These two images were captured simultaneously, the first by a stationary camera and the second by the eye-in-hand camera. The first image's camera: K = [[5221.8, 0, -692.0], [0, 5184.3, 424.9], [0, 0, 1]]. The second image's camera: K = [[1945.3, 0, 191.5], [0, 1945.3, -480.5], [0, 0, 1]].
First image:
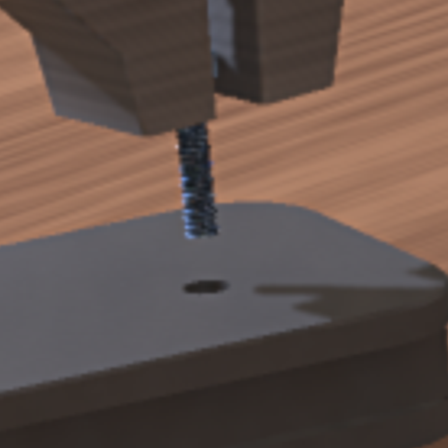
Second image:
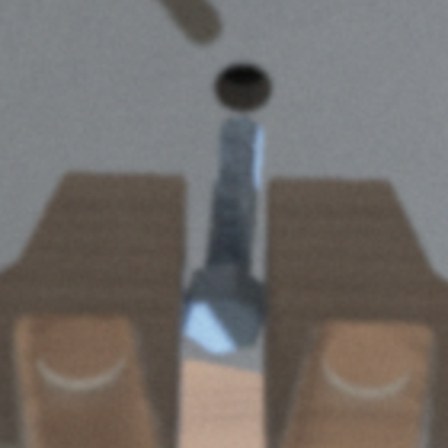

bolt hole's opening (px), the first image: [206, 286]
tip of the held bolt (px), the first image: [202, 235]
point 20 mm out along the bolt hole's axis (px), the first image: [190, 67]
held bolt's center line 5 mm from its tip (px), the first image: [197, 179]
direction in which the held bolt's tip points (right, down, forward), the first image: [0.13, 0.98, 0.16]
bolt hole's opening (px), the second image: [243, 87]
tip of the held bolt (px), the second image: [241, 131]
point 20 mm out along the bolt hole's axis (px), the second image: [241, 285]
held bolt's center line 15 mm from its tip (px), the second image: [224, 307]
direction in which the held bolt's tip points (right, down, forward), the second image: [0.09, -0.44, 0.89]
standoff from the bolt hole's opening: 4.7 mm
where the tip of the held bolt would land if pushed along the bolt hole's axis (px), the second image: [241, 89]
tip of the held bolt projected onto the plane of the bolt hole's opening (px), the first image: [206, 286]
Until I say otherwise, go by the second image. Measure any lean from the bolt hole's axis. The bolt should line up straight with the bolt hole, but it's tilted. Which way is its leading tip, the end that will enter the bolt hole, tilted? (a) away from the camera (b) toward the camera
b
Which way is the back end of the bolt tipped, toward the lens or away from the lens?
Away from the lens
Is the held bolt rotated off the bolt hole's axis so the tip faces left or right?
right
